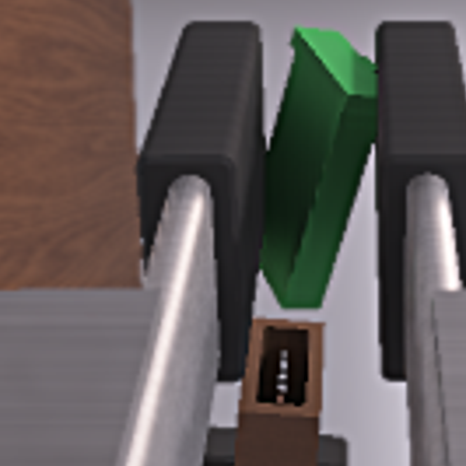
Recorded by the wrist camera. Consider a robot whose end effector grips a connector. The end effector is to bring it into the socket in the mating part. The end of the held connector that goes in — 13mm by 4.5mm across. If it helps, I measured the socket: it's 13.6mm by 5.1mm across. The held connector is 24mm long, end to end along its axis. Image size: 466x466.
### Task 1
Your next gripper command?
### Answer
Tilt the connector's back end 11 degrees left, pivoting on its tip. Twist it 23 degrees clockwise, as seen from its back end. Shift the connector 1.1 mm right and 1.1 mm towards the camera. Then slide it straight in.
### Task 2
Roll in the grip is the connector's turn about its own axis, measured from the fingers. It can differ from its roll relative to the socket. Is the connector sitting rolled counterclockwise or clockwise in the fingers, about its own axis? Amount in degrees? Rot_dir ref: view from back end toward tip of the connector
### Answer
counterclockwise, 23 degrees
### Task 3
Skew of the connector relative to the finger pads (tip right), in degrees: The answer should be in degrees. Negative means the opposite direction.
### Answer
-16
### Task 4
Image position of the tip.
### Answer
x=279, y=273
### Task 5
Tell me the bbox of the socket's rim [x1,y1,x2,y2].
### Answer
[254, 325, 310, 406]
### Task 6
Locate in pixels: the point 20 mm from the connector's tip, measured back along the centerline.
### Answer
x=331, y=100
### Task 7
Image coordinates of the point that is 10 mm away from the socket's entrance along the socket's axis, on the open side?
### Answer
x=290, y=282
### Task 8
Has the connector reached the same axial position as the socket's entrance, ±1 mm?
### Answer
no
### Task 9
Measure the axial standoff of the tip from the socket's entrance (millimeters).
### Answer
10.3 mm
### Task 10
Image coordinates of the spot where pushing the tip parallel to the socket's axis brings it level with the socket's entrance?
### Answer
x=273, y=357
